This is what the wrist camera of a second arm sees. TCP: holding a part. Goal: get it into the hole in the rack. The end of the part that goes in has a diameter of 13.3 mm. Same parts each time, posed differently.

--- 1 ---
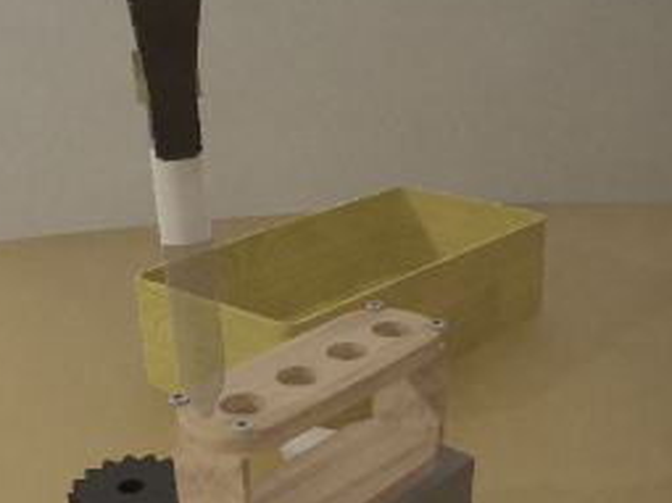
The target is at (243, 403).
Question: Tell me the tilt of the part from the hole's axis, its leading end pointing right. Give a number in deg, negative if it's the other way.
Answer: 0.5
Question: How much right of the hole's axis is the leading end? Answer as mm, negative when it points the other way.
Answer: -11
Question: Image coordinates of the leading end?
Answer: (206, 416)
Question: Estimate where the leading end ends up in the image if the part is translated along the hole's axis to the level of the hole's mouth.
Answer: (207, 424)

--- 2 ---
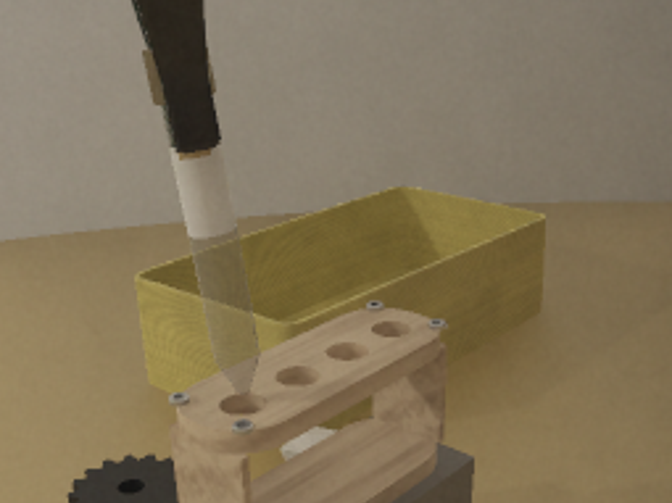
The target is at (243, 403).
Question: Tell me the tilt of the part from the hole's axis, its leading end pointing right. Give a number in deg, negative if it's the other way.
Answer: 5.4
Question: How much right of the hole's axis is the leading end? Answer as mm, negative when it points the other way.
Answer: 1
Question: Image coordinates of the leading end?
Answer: (244, 392)
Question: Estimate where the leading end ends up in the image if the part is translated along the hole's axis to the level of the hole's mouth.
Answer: (244, 399)

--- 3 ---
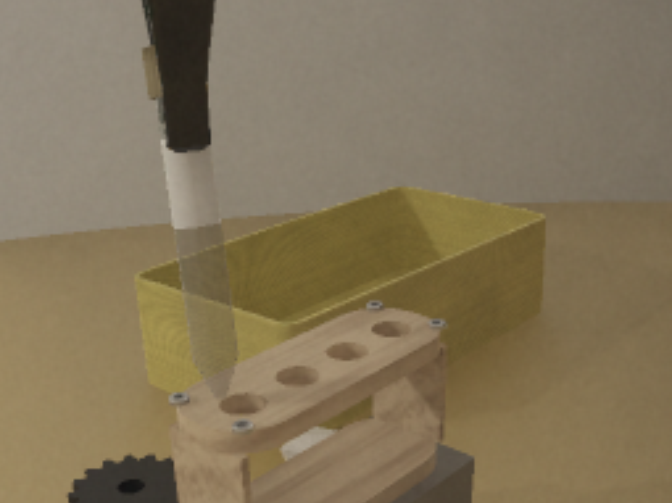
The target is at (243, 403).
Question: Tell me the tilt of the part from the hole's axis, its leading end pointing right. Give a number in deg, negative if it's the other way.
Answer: 2.1
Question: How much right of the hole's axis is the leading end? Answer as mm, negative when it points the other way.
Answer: -6
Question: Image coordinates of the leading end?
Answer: (220, 397)
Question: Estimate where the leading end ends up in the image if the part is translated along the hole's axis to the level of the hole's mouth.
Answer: (221, 405)

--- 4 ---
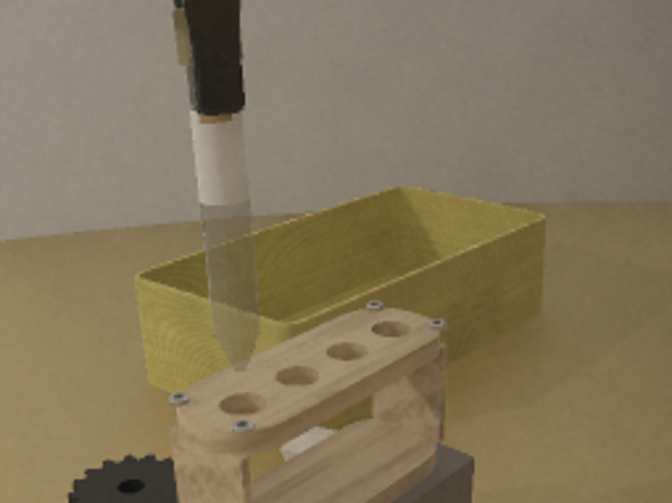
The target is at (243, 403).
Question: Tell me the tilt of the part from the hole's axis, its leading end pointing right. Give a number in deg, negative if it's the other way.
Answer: 0.0
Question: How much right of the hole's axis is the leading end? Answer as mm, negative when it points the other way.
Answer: 0
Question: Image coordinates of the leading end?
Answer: (240, 369)
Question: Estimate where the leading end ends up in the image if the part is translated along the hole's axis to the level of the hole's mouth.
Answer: (243, 403)

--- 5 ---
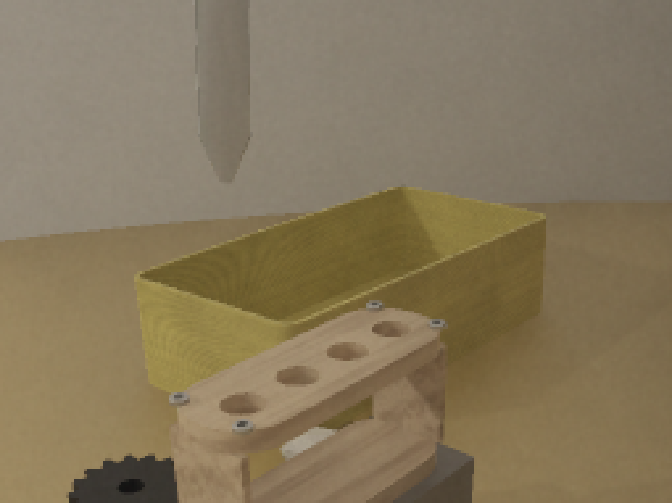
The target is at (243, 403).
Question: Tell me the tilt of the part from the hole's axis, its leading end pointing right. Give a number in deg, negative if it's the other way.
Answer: -4.3
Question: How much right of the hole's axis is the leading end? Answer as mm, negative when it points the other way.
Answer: 1
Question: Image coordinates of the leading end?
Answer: (225, 181)
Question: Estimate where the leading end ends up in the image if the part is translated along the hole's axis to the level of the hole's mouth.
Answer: (246, 413)

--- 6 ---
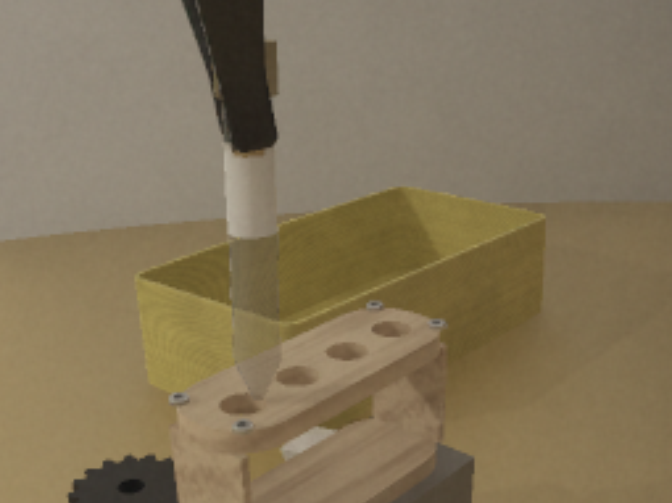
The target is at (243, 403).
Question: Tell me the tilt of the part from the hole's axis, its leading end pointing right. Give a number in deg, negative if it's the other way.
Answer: -2.4
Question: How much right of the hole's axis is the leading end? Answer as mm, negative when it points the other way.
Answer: 5
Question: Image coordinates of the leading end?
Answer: (258, 398)
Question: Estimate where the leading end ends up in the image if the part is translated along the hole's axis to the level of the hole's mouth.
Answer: (258, 402)

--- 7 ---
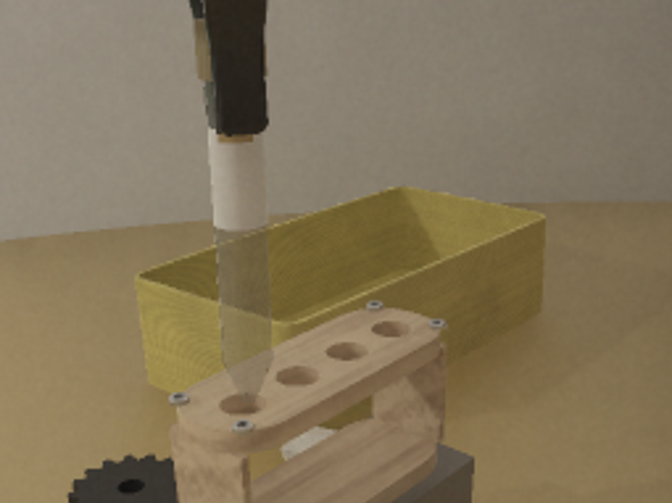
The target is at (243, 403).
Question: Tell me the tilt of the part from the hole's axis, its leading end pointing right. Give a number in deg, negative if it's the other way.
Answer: -1.9
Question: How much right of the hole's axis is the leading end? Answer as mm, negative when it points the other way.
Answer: 2
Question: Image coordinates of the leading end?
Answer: (249, 400)
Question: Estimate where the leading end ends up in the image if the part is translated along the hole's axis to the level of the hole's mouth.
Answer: (251, 427)

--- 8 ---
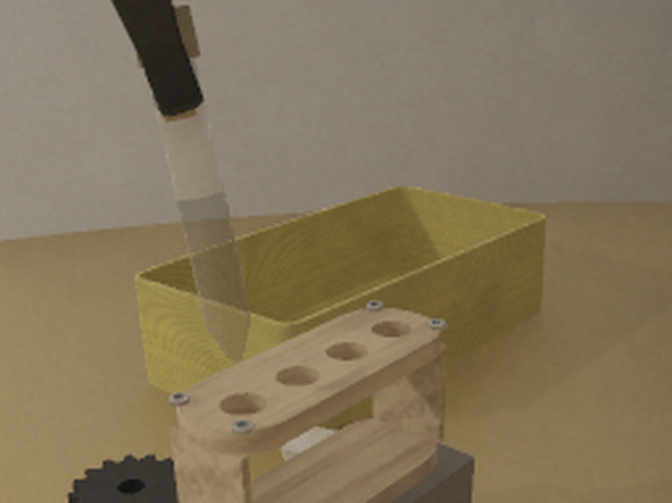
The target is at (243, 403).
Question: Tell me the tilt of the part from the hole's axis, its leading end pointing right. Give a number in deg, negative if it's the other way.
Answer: 6.4
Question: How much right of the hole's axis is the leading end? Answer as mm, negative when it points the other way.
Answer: -1
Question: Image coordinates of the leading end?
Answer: (236, 360)
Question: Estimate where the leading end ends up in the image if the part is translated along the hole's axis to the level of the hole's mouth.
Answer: (239, 395)
